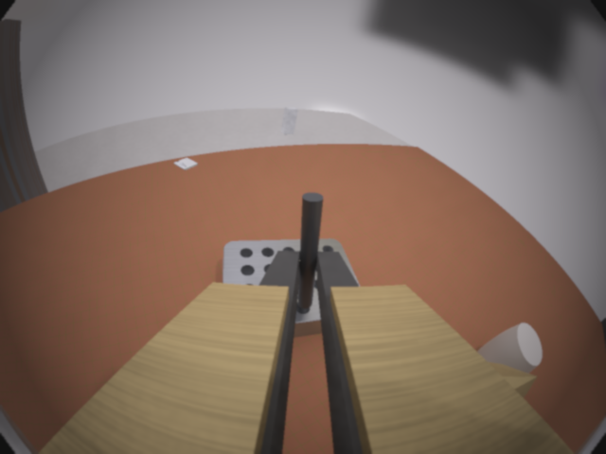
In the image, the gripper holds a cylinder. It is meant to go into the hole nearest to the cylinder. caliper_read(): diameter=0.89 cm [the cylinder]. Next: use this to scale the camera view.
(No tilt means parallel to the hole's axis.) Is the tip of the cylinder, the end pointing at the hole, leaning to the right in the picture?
Yes
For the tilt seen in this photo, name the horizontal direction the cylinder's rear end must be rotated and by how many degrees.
Right, 10°
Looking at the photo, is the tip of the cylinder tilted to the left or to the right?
To the right.
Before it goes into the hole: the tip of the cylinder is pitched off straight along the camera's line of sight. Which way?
Toward the lens
